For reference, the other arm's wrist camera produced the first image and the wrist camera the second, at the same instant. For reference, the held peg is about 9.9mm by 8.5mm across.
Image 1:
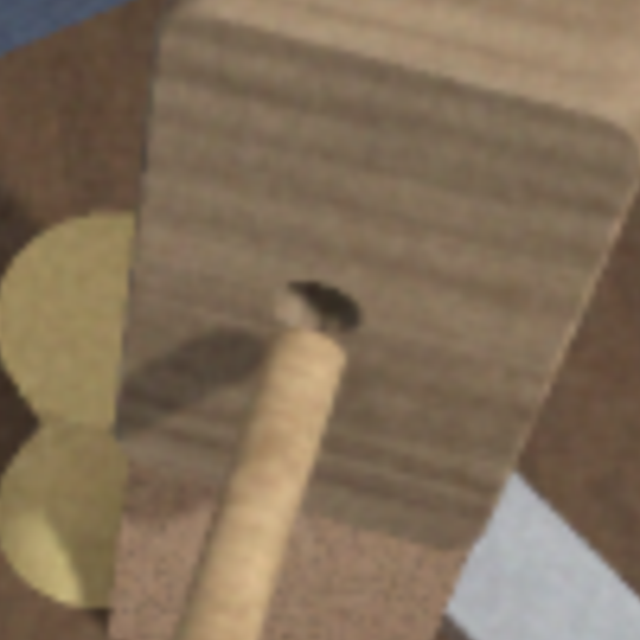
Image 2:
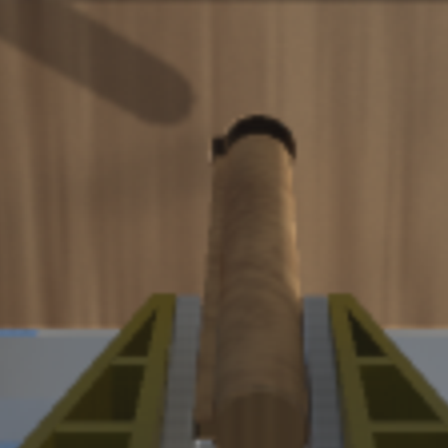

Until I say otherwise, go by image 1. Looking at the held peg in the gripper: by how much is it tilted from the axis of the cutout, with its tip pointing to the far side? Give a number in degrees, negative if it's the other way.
0
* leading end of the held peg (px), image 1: (307, 348)
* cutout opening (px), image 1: (316, 309)
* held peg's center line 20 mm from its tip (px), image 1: (256, 507)
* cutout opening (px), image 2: (257, 150)
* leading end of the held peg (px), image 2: (257, 164)
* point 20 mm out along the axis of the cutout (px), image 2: (258, 201)
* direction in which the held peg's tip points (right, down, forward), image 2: [0.00, -0.29, 0.96]
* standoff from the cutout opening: 4.9 mm
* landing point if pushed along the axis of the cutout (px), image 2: (257, 152)
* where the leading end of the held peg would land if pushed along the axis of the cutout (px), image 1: (319, 309)
